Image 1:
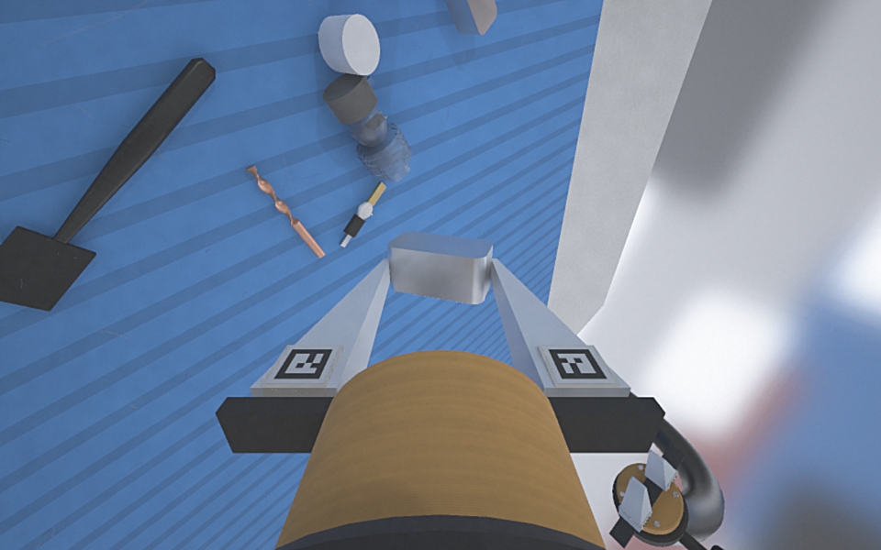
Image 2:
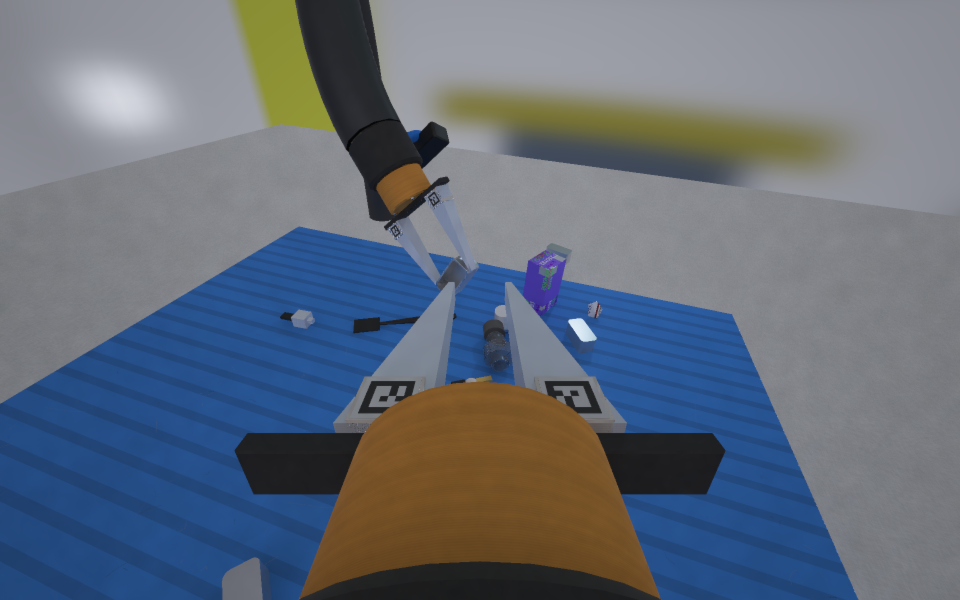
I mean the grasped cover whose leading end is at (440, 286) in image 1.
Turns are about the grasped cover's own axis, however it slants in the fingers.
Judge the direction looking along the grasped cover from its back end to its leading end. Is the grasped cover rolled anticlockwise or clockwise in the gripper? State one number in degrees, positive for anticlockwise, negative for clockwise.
-19

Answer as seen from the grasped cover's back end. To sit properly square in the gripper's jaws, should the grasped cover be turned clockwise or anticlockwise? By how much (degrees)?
19° anticlockwise

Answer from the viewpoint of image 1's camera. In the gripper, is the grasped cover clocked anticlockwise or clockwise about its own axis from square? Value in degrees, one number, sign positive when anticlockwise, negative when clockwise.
-19

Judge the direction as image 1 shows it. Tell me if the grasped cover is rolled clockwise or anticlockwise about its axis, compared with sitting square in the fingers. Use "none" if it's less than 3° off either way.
clockwise
